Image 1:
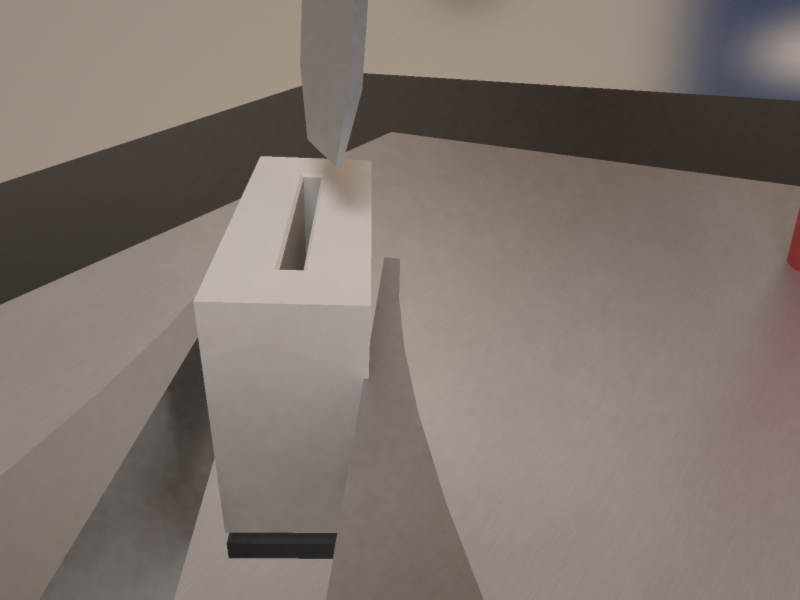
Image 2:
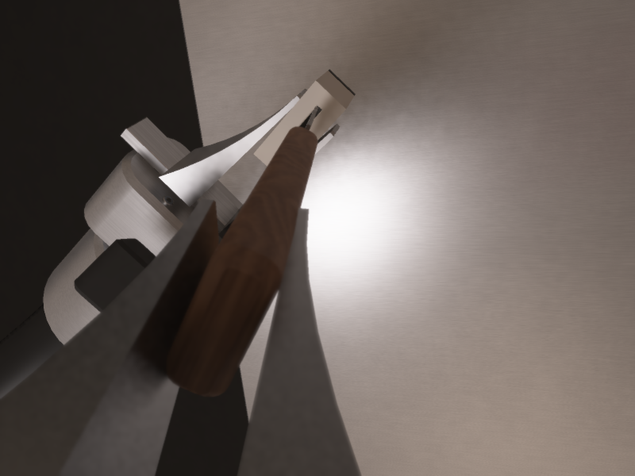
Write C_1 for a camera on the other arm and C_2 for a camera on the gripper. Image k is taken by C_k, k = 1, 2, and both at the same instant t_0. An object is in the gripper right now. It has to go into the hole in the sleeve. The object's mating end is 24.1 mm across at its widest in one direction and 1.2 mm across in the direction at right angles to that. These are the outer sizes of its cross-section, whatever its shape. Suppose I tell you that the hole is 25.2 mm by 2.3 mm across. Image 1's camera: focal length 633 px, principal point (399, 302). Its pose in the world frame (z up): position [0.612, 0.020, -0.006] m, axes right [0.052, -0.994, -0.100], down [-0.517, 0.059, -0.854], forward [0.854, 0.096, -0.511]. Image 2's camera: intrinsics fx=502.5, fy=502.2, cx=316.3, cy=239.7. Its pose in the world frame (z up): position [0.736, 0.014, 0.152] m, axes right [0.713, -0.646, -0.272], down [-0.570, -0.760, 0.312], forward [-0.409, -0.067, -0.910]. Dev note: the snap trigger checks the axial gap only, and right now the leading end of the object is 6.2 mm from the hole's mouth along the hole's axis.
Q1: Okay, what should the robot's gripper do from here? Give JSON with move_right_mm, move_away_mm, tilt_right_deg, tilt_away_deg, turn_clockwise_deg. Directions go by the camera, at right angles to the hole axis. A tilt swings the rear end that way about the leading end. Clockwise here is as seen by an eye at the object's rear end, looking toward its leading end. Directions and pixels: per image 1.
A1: {"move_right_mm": -2.3, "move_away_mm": -2.7, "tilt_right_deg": -3, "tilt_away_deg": -7, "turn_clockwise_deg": 16}

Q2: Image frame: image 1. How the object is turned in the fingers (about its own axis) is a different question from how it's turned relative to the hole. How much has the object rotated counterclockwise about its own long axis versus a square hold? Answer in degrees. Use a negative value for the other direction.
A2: -21

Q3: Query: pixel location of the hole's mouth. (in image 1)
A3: (303, 214)

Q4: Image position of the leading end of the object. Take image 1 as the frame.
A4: (322, 151)

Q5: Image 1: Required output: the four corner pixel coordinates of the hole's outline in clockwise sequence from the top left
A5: (303, 174), (321, 175), (303, 268), (278, 267)

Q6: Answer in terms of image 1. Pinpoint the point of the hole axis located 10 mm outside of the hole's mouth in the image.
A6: (300, 124)

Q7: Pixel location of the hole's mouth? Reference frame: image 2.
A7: (298, 132)

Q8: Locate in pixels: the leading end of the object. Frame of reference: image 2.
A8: (303, 134)

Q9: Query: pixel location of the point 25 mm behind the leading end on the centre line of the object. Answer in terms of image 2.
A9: (297, 147)

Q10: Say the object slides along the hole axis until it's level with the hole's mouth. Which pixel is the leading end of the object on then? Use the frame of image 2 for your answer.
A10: (306, 130)

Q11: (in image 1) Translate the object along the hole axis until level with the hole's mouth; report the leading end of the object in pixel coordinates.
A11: (323, 204)

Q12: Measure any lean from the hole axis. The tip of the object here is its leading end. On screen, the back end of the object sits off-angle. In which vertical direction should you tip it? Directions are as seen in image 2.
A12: Down

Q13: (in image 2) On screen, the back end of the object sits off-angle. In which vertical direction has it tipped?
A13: Up
